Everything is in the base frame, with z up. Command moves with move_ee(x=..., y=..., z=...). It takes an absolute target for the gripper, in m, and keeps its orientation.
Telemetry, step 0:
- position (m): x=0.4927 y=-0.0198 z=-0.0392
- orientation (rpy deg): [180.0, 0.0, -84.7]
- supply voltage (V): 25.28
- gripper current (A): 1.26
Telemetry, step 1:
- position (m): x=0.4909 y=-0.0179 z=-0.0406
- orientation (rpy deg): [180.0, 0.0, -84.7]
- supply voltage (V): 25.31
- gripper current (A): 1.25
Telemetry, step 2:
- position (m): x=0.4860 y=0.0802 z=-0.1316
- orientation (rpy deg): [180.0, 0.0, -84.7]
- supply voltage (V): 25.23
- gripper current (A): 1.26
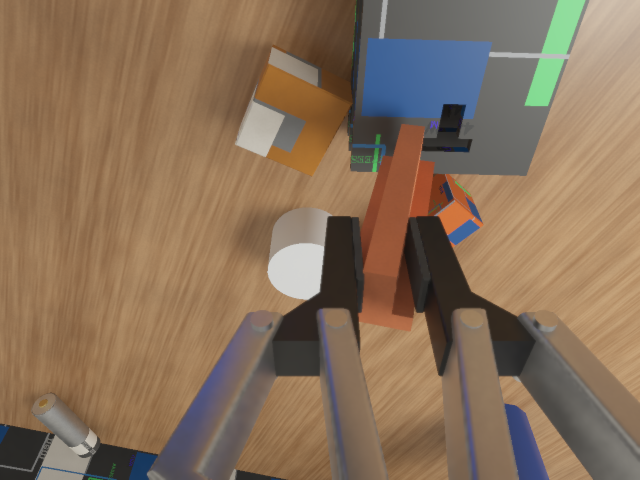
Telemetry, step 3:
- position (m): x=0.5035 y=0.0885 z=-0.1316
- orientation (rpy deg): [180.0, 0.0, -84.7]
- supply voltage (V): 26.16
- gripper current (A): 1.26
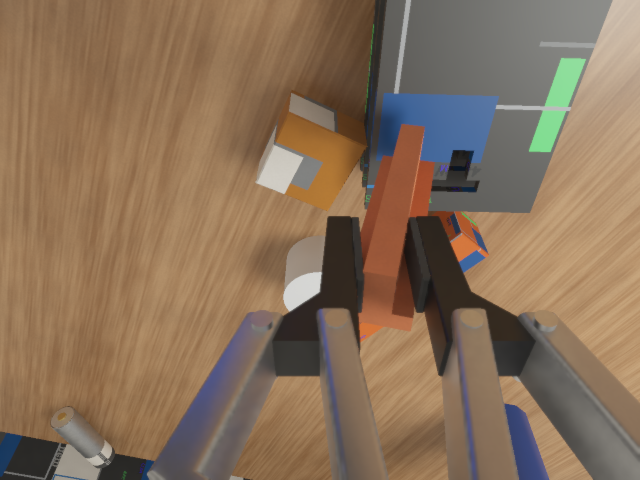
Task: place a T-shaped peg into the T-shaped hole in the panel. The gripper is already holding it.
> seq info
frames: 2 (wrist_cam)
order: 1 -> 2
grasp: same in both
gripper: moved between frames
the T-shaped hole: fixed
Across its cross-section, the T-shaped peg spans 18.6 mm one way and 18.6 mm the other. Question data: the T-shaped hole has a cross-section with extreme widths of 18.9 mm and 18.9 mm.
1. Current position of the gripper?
x=0.5035 y=0.0885 z=-0.1316
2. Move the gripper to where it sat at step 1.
move_ee(x=0.4909, y=-0.0179, z=-0.0406)
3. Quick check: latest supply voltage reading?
26.16 V
